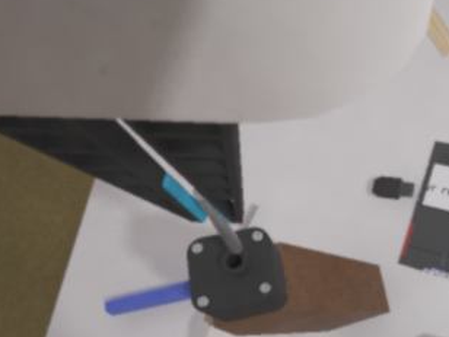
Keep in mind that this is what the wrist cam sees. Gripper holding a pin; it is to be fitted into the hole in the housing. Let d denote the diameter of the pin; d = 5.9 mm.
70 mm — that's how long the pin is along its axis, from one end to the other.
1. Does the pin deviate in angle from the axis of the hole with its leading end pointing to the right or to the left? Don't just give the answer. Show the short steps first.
Leading end at [235, 247]
50 mm back along its center line: [214, 212]
If it were straight, that would be at [201, 210]
The difference has a component of 13.6 px to the right
At about 2.85 px/mm, that's 13.6 / 2.85 = 4.8 mm
Its tail end leans asin(4.8 / 50) = 6° that way, so its leading end points to the left
=> Left
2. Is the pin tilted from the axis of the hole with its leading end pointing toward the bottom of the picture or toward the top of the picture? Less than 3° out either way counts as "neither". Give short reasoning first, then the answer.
Leading end at [235, 247]
50 mm back along its center line: [214, 212]
If it were straight, that would be at [201, 210]
The difference has a component of 1.1 px toward the bottom of the picture
At about 2.61 px/mm, that's 1.1 / 2.61 = 0.4 mm
Its tail end leans asin(0.4 / 50) = 0° that way
=> neither
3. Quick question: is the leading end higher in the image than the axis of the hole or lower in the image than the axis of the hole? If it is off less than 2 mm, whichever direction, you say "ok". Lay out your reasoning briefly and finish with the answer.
Leading end at [235, 247], hole at [234, 260]
Gap along the axis ≈ 1.8 mm
Pushed straight in, it lands at [236, 248]
Its miss has a component of 11.9 px toward the top of the picture
Scale that way ≈ 2.1 px/mm
Offset = 11.9 / 2.1 = 5.7 mm
=> Higher
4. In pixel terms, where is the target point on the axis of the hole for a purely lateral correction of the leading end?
[233, 259]
